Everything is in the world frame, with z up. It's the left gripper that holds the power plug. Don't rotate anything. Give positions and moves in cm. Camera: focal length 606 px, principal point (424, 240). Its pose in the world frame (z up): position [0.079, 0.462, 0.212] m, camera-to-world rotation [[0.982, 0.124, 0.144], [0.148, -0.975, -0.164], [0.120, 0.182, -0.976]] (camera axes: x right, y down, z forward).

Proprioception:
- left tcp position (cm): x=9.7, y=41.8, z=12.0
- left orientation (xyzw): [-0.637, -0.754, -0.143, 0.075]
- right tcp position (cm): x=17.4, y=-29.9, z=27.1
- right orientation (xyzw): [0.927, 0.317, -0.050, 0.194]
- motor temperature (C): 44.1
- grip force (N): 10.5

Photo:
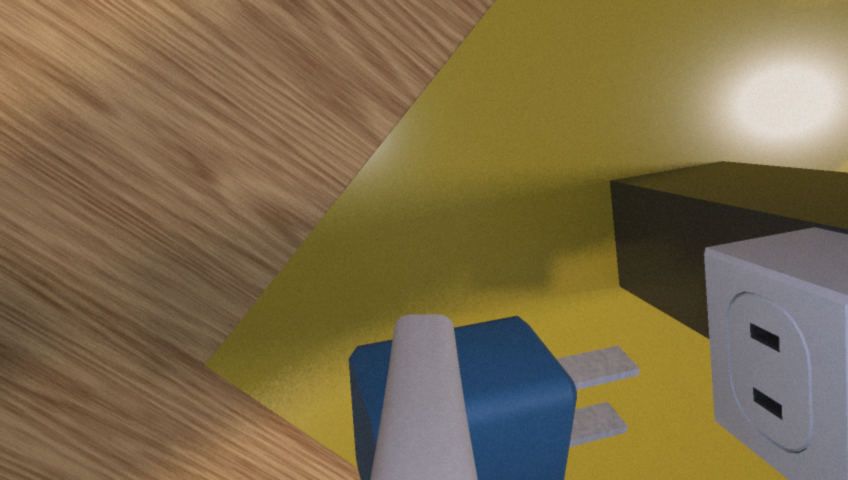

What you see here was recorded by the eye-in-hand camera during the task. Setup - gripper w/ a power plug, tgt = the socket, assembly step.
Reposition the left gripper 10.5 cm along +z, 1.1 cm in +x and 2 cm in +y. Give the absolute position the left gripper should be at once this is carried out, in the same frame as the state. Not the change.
x=10.8, y=43.8, z=22.5
